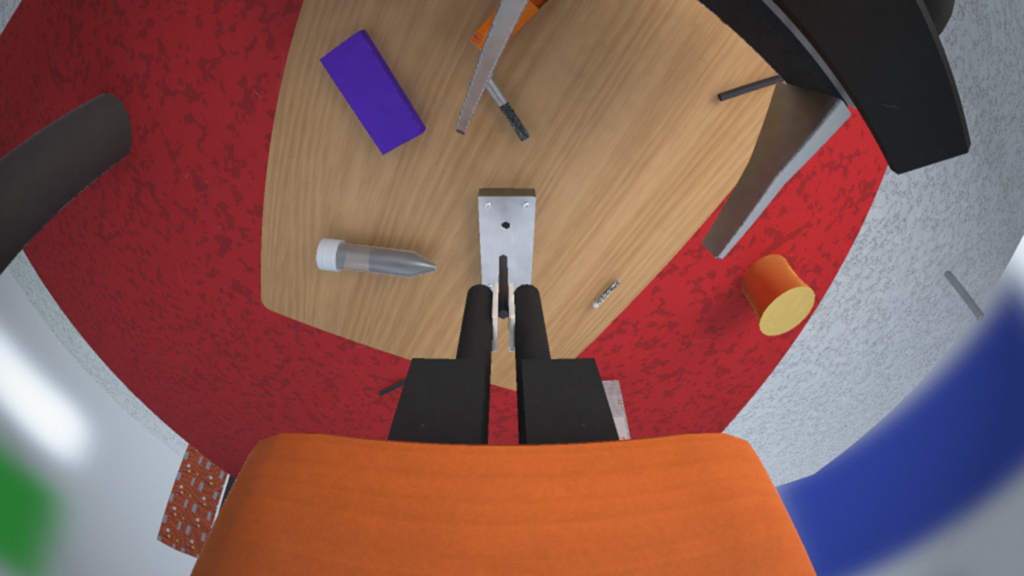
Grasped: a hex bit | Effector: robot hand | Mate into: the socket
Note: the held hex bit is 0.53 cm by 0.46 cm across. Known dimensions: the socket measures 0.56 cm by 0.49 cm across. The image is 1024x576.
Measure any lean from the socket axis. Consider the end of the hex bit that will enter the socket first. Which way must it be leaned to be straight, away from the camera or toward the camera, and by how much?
Toward the camera, 14.9°
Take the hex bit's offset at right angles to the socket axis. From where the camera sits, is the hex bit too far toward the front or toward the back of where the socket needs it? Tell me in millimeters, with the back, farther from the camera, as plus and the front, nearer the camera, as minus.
+8.6 mm
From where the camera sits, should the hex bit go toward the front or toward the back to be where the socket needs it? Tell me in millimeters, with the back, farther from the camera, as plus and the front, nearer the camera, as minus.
-8.6 mm
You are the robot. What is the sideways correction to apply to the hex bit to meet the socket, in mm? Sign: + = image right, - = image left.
+1.2 mm
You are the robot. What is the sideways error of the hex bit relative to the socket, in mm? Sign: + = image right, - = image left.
-1.2 mm
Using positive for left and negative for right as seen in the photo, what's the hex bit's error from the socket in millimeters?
+1.2 mm
